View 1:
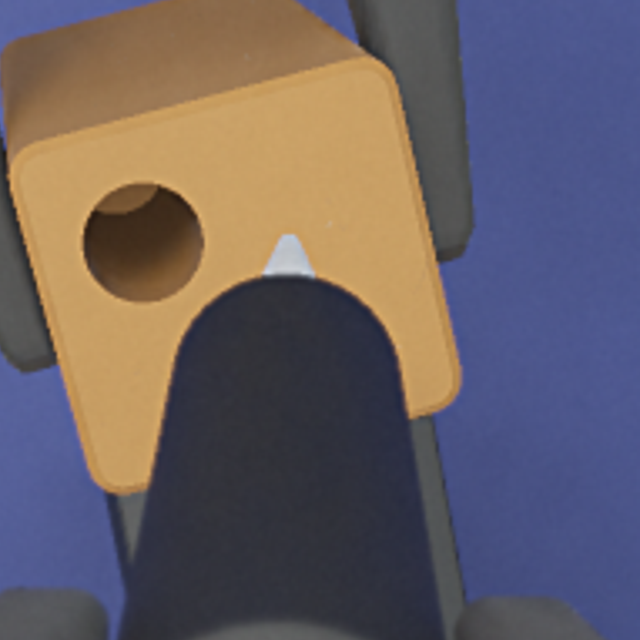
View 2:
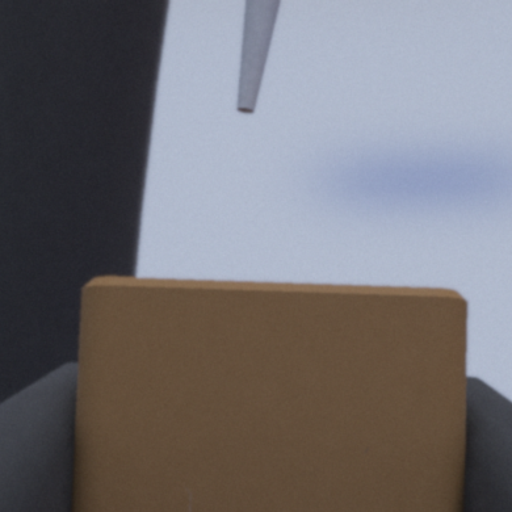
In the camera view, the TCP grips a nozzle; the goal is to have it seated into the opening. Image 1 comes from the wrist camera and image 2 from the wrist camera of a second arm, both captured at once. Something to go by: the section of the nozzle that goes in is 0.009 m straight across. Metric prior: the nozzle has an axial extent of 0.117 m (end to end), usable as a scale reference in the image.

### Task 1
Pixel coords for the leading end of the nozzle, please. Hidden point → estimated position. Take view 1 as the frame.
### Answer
(289, 245)

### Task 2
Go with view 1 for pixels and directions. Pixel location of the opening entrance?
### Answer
(143, 243)

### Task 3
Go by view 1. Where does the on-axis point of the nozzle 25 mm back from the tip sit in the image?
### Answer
(287, 308)

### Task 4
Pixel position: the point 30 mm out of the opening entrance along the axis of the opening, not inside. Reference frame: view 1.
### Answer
(168, 312)

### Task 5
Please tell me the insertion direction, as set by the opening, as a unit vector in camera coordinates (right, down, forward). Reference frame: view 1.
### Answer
[-0.11, -0.31, 0.94]

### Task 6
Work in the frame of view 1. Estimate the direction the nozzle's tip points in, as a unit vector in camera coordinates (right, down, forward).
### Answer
[0.01, -0.32, 0.95]

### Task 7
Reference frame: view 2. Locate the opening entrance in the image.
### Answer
(350, 302)

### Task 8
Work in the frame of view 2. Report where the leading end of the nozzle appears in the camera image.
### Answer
(245, 110)

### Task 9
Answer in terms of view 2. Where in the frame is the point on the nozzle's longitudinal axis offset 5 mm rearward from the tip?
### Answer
(253, 62)

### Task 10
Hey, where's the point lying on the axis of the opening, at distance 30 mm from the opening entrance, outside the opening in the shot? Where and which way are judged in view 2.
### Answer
(359, 10)

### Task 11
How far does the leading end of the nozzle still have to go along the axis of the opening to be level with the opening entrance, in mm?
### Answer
19.0 mm

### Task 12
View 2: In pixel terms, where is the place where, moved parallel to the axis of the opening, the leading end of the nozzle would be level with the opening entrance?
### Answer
(238, 297)

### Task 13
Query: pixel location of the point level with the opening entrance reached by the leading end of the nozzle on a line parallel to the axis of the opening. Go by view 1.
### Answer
(263, 206)

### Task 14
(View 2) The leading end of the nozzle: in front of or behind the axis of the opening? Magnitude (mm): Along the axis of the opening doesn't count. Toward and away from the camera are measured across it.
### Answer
0.7 mm in front

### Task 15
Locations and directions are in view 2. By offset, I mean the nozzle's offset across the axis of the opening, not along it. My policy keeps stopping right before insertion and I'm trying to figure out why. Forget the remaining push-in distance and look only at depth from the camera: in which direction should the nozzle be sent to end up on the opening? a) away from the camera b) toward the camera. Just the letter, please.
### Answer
a

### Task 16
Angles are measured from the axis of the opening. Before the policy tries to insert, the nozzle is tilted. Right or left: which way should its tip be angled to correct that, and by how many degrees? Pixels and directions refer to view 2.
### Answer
Right, 7 degrees

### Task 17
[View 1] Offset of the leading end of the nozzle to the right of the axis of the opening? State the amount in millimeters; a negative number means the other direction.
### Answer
10.8
